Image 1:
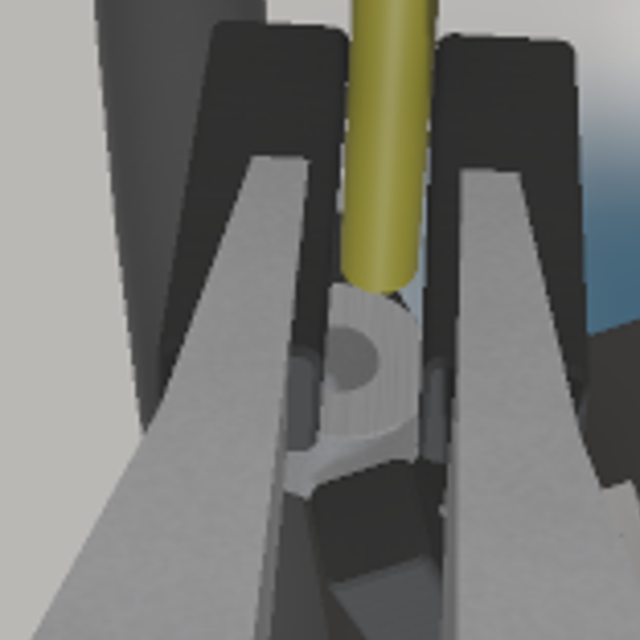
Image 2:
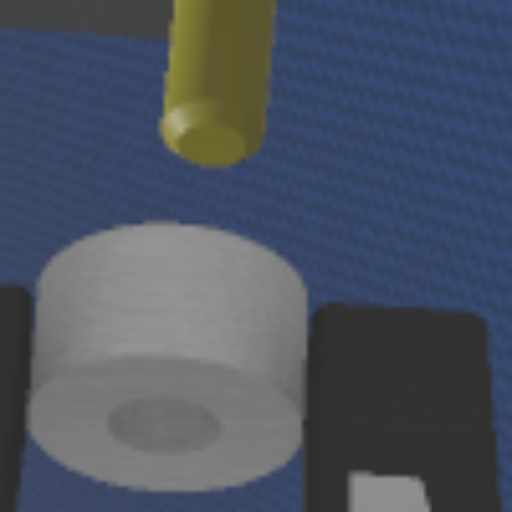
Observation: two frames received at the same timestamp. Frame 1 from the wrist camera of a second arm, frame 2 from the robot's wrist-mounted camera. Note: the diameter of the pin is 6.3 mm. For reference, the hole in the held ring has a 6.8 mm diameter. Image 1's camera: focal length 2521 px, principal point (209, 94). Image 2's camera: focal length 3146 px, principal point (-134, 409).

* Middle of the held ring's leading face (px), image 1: (338, 358)
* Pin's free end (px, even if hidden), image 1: (378, 270)
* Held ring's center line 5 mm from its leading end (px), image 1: (333, 392)
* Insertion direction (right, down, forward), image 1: [-0.01, -0.69, -0.73]
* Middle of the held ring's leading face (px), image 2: (172, 294)
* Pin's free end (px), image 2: (211, 145)
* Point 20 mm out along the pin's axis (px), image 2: (185, 418)
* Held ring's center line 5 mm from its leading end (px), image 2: (168, 365)
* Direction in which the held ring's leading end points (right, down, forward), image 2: [0.10, -0.87, 0.49]
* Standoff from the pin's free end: 9.0 mm
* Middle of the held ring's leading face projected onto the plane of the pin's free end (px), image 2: (184, 176)
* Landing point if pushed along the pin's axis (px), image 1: (342, 289)
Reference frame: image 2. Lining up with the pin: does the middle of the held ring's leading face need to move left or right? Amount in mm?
1.5 mm right
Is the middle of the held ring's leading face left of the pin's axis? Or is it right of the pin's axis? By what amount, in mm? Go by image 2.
1.5 mm left
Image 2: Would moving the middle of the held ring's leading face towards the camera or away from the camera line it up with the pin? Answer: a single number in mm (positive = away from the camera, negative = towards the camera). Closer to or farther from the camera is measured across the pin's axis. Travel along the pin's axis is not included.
-3.3
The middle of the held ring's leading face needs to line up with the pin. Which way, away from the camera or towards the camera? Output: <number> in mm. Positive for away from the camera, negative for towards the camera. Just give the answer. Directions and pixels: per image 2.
-3.3
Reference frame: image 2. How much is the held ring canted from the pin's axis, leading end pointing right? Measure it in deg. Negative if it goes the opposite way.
-2
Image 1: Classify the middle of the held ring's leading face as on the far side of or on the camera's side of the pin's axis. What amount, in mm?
2.2 mm to the camera's side
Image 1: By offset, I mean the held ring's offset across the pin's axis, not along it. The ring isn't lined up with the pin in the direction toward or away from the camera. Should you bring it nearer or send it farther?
Farther
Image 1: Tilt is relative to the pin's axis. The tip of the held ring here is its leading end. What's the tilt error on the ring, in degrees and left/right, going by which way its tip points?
4° right
